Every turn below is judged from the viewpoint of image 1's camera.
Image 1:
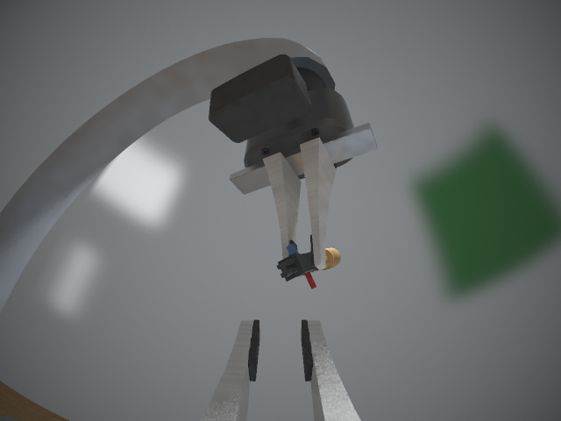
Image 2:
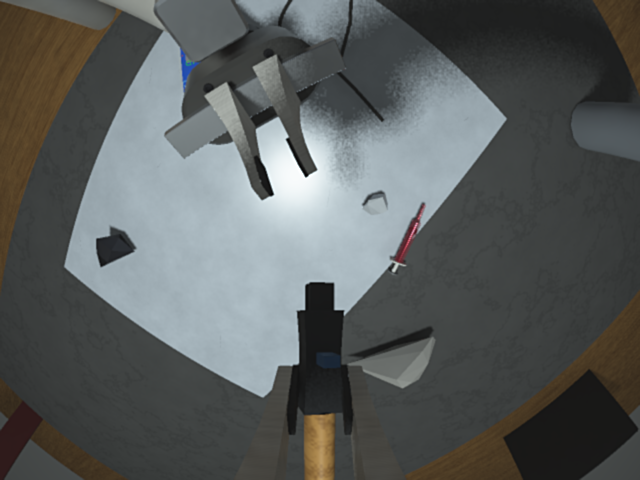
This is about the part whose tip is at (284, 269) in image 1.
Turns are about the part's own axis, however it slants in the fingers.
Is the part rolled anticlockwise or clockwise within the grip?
Anticlockwise
